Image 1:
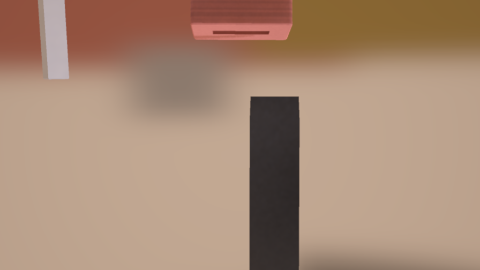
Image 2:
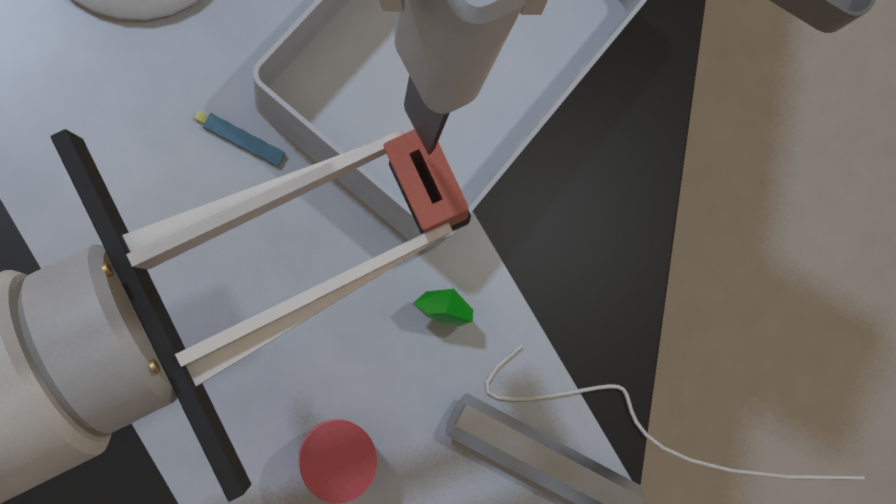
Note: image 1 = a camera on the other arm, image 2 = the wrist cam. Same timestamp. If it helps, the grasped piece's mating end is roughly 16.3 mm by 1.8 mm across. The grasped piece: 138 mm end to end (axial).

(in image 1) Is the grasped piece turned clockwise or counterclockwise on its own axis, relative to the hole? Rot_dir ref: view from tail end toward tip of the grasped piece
Counterclockwise
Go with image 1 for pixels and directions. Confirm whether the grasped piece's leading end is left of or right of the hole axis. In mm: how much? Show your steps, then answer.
Tip at [274, 96], hole at [240, 32]
Gap along the axis ≈ 20.2 mm
Pushed straight in, it lands at [274, 35]
Its miss has a component of 33.1 px right
Scale that way ≈ 3.07 px/mm
Offset = 33.1 / 3.07 = 10.8 mm
Final answer: 10.8 mm right
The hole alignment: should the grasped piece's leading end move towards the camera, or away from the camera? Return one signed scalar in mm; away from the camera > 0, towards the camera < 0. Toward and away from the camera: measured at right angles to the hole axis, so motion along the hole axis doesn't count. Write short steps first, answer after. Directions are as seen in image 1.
Tip at [274, 96], hole at [240, 32]
Gap along the axis ≈ 20.2 mm
Pushed straight in, it lands at [274, 35]
Its miss has a component of 3.4 px away from the camera
Scale that way ≈ 0.91 px/mm
Offset = 3.4 / 0.91 = 3.7 mm
Final answer: -3.7
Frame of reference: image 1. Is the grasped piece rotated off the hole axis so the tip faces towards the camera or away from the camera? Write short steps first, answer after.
If it were straight, the grasped piece would be seen about 80° from end-on
It's seen about 87° from end-on
Its tail end leans 87 - 80 = 7° away from the camera, so its tip points towards the camera
Final answer: Towards
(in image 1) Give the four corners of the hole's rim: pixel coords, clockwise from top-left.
[212, 30], [269, 31], [268, 34], [212, 34]
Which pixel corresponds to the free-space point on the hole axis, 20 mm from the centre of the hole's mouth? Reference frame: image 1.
[241, 94]
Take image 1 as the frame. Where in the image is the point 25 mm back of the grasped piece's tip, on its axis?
[274, 172]
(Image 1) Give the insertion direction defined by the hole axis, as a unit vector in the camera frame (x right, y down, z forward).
[0.00, -1.00, 0.08]
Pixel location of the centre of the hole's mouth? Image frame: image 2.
[425, 176]
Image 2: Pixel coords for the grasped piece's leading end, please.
[417, 131]
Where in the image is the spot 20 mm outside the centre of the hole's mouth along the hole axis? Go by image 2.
[423, 169]
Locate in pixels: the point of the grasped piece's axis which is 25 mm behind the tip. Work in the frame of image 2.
[423, 113]
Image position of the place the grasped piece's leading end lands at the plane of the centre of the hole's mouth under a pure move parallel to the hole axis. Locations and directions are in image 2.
[420, 141]
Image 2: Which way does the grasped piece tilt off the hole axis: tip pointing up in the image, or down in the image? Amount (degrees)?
3° down
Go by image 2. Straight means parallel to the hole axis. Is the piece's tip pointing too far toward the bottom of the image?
Yes
